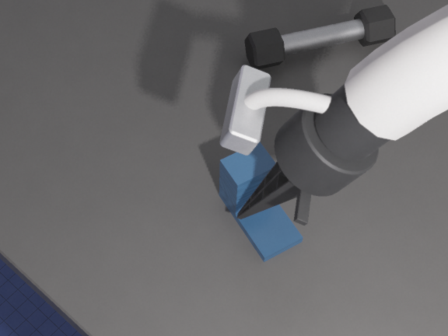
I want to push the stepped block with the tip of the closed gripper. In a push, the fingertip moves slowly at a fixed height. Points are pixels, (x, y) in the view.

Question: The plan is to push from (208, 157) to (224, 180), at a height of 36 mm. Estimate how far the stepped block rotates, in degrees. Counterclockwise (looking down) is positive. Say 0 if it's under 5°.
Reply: 19
